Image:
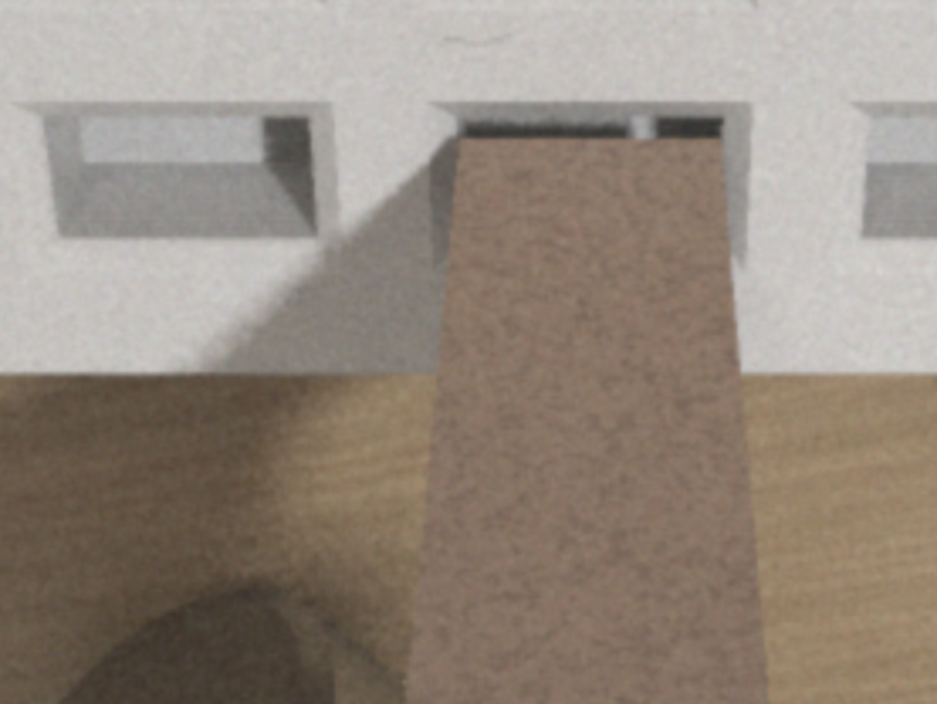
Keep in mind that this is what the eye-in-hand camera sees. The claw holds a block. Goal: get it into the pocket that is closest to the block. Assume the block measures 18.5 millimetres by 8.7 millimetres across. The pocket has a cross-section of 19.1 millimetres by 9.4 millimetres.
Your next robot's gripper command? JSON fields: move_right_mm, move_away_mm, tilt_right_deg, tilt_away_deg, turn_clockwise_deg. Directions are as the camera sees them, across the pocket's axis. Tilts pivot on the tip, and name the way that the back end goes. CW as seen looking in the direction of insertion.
{"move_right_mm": 0.0, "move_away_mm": 0.0, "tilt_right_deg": 0, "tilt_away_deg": 0, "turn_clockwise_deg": 0}
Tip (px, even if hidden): (590, 191)
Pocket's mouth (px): (589, 190)
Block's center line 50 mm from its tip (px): (588, 574)
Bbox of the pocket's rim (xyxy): [454, 128, 724, 250]
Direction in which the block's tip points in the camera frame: [0.00, -0.63, 0.77]
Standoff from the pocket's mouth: 0.2 mm
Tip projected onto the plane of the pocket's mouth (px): (590, 190)
